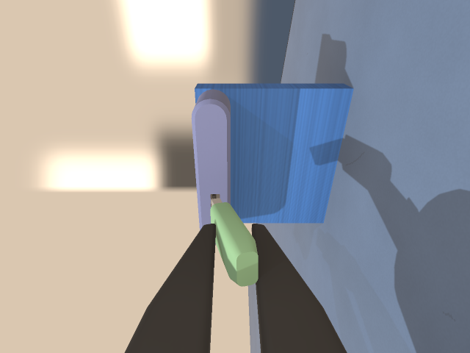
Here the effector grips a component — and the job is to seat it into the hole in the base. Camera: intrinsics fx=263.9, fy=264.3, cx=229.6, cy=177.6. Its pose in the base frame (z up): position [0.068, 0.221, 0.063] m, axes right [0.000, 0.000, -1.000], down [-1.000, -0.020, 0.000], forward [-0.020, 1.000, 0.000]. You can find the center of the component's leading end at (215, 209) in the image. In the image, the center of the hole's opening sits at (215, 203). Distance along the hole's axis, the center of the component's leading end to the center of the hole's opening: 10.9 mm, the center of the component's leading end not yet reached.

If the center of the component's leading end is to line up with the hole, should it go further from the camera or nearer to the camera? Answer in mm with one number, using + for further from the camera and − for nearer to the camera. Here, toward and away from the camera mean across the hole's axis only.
4
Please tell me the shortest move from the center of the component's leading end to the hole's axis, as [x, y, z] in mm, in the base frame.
[-3.6, 2.0, 0.9]
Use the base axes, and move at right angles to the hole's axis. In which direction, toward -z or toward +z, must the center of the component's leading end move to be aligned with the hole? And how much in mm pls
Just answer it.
+z, 1 mm
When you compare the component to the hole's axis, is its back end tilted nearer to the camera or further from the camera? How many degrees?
nearer, 14.8°
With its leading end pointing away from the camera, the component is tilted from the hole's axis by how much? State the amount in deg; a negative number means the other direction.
14.8
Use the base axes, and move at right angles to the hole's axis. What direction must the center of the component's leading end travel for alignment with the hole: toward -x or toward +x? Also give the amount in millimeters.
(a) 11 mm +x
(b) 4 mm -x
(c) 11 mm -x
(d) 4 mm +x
b
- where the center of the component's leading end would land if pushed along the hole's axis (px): (216, 197)
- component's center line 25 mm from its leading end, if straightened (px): (213, 245)
